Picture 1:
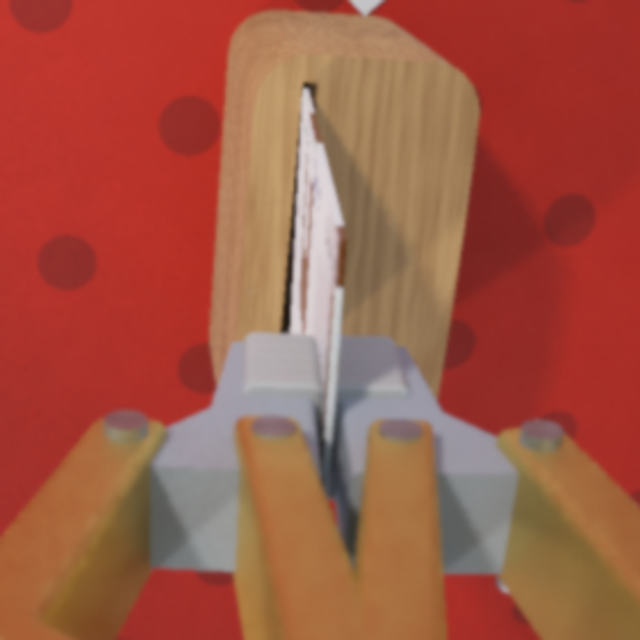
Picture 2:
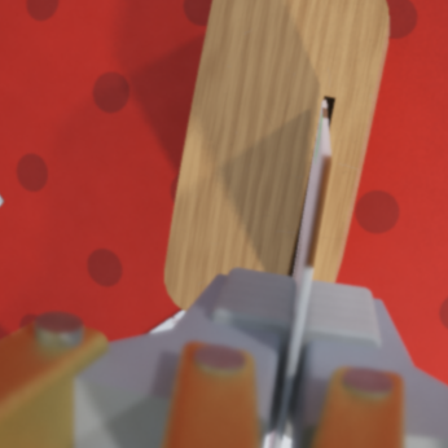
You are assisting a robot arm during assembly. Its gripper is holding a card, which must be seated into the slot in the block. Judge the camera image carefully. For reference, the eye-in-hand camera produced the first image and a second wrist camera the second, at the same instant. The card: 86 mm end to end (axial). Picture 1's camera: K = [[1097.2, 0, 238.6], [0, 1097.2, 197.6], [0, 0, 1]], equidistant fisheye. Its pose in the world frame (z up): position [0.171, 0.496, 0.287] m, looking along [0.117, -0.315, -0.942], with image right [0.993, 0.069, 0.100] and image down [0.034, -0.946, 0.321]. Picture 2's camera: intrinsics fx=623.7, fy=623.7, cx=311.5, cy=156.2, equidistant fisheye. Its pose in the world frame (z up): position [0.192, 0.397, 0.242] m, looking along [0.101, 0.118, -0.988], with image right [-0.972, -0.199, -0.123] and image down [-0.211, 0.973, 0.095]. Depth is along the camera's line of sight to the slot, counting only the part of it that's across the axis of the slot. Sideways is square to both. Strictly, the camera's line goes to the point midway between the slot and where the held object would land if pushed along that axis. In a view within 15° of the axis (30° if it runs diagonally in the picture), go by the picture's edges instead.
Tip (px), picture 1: [298, 231]
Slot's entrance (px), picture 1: [297, 229]
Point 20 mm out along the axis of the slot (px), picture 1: [314, 270]
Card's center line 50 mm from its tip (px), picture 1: [311, 339]
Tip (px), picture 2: [305, 213]
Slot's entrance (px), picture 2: [306, 212]
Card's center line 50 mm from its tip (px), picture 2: [296, 290]
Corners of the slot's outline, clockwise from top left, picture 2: [324, 95], [335, 97], [289, 320], [278, 318]
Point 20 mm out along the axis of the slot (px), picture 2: [293, 230]
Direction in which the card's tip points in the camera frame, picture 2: [0.02, -0.16, 0.99]
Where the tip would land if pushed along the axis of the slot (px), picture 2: [306, 212]
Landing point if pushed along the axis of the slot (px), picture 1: [297, 229]
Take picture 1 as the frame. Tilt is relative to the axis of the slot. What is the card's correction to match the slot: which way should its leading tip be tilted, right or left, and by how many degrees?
Left, 5 degrees
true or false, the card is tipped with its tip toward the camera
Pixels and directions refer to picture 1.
false
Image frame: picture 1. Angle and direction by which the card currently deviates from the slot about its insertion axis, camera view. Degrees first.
2° counterclockwise
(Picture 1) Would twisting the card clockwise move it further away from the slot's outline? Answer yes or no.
No
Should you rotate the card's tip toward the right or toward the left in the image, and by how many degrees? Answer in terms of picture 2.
Toward the right, 6°
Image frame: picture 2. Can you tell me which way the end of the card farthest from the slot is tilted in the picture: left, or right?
Right
